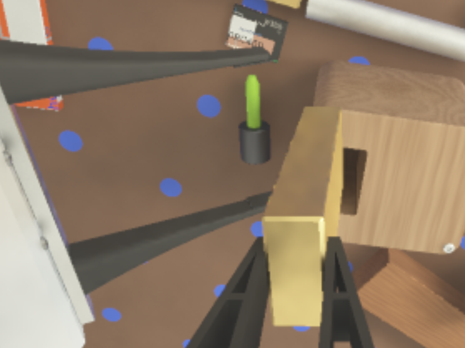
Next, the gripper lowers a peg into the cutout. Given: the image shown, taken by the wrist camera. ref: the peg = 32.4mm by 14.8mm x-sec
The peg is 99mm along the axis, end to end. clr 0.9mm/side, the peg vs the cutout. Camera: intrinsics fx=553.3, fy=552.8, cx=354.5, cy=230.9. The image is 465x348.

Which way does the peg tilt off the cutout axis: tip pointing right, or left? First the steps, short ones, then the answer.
Tip at (324, 145)
50 mm back along its center line: (313, 195)
If it were straight, that would be at (317, 210)
The difference has a component of 4.6 px left
At about 3.04 px/mm, that's 4.6 / 3.04 = 1.5 mm
Its rear end leans asin(1.5 / 50) = 2° that way, so its tip points right
=> right
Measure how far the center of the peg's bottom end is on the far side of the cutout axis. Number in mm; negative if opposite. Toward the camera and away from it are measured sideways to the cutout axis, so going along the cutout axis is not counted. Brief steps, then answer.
Tip at (324, 145), cutout at (344, 182)
Gap along the axis ≈ 12.9 mm
Pushed straight in, it lands at (325, 132)
Its miss has a component of 48.5 px to the near side
Scale that way ≈ 2.05 px/mm
Offset = 48.5 / 2.05 = 23.7 mm
=> -23.7
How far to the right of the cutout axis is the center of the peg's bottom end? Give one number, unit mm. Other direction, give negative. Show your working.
Tip at (324, 145), cutout at (344, 182)
Gap along the axis ≈ 12.9 mm
Pushed straight in, it lands at (325, 132)
Its miss has a component of 21.7 px left
Scale that way ≈ 2.28 px/mm
Offset = 21.7 / 2.28 = 9.5 mm
=> -9.5
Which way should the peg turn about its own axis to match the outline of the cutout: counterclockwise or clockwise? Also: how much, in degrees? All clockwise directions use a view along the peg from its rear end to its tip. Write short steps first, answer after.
Across its tip, its midline runs from (308, 145) to (340, 145)
Matched to the cutout, that would run from (308, 142) to (339, 147)
So it's rolled about 9° counterclockwise
=> clockwise, 9 deg
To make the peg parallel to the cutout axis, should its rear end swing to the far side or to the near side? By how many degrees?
far side, 6 deg
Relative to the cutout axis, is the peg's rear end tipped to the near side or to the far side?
near side
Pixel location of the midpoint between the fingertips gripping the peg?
(299, 252)
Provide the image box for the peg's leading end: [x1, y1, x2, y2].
[306, 108, 340, 180]
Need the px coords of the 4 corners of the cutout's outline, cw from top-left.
(330, 145), (368, 150), (356, 216), (321, 211)
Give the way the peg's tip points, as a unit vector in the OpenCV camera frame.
[0.02, -0.47, 0.88]
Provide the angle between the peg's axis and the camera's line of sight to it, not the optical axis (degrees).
19 deg
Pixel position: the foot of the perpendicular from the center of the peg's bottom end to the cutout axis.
(343, 196)
